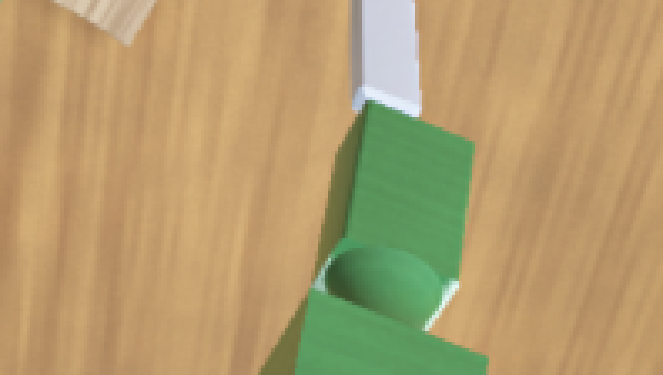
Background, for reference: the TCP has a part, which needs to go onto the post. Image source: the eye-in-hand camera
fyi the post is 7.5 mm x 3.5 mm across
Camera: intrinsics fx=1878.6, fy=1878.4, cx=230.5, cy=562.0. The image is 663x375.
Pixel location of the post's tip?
(385, 112)

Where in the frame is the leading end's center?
(405, 147)

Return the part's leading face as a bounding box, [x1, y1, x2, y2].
[334, 95, 478, 198]

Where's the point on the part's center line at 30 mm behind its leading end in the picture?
(374, 343)

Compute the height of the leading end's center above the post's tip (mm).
6 mm

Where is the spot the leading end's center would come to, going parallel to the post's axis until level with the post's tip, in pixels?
(404, 118)

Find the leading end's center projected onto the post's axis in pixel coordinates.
(386, 141)

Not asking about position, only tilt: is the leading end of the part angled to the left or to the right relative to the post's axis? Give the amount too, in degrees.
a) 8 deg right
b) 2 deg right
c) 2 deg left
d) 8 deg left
a

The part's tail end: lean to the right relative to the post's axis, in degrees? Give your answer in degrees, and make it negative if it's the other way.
-8

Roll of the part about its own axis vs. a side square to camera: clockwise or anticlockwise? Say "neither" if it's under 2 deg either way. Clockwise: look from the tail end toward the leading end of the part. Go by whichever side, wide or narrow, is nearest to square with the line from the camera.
clockwise

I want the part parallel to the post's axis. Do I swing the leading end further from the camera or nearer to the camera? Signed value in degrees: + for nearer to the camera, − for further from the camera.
-6

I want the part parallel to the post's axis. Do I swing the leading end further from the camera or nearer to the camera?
further

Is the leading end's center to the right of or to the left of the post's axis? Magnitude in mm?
right, 2 mm

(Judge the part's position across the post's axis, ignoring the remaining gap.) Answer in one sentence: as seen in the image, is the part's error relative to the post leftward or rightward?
Its error is rightward.

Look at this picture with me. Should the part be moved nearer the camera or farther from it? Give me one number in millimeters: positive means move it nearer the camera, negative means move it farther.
+1 mm

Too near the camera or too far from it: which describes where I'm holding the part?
Too far from it.
